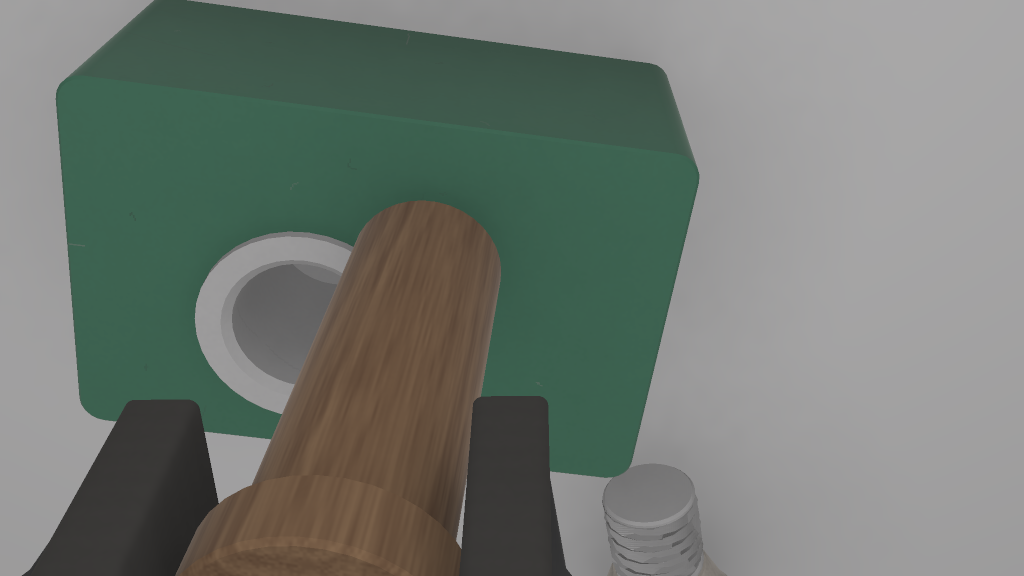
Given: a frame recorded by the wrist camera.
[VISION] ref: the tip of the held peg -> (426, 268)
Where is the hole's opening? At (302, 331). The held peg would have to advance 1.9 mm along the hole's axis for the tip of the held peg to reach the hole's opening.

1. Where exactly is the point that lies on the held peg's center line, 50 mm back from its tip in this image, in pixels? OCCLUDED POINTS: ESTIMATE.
(348, 534)

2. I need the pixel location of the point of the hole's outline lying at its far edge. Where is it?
(289, 388)

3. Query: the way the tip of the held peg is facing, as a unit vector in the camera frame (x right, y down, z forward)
[0.08, -0.50, 0.86]

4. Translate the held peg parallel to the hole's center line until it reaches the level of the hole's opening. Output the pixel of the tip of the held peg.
(427, 261)

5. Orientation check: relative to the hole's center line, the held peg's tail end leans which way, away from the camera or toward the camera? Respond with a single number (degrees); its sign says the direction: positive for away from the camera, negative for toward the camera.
+1

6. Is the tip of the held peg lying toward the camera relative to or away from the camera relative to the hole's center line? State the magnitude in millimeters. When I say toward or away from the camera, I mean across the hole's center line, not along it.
Toward, 15.8 mm

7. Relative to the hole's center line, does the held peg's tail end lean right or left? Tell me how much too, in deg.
Left, 3°
